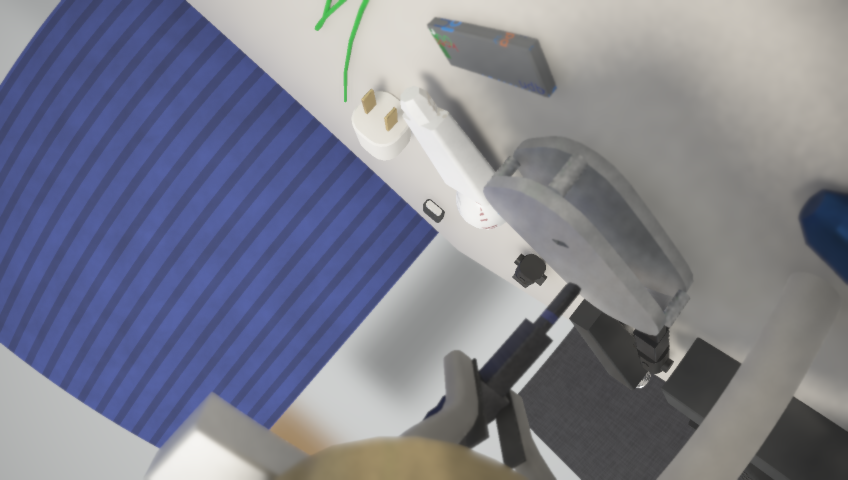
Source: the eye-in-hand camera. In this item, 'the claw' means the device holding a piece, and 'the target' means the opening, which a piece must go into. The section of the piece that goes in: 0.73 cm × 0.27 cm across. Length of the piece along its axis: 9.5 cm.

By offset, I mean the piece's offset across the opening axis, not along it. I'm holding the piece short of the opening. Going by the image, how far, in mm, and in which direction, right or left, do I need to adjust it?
11.0 mm, left

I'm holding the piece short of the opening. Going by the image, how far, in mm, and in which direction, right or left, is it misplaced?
11.0 mm, right

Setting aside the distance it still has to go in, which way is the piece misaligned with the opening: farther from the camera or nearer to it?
Nearer

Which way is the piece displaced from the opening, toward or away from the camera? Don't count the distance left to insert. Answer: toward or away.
toward

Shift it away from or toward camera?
Away
